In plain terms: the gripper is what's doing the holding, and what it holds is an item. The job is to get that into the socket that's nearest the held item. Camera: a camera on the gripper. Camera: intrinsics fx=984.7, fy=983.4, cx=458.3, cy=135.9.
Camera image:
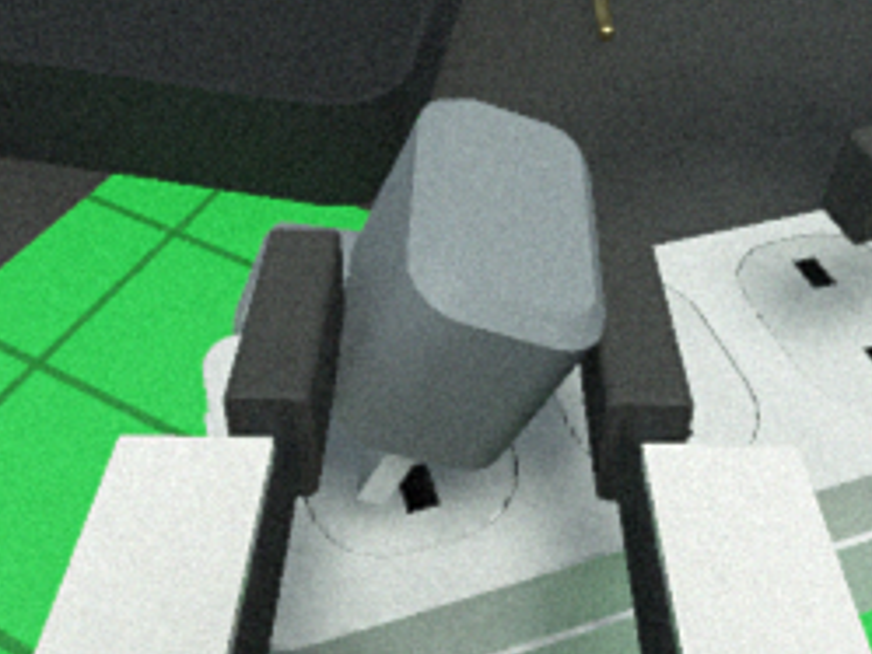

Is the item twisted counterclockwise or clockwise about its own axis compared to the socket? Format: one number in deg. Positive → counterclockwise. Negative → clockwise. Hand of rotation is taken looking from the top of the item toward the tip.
-19
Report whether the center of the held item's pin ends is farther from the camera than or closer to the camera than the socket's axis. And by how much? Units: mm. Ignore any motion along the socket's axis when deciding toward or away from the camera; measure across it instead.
closer, 3.8 mm
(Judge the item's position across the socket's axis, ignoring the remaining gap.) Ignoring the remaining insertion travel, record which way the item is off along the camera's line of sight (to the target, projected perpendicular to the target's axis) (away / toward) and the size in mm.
Toward, 3.8 mm
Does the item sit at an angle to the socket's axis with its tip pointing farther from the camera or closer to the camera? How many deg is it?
farther, 4 degrees
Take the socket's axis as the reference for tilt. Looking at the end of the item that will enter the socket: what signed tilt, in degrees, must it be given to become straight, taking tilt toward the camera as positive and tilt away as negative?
4°
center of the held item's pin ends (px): (377, 415)
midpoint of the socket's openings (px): (397, 427)
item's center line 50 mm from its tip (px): (517, 197)
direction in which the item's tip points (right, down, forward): [-0.38, 0.69, 0.61]
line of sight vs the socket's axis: 35 degrees
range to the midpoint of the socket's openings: 16.3 cm
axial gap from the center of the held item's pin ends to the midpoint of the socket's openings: 8.7 mm
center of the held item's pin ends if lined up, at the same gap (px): (398, 393)
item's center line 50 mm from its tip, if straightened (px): (377, 160)
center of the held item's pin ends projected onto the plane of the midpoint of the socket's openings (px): (377, 448)
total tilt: 20 degrees
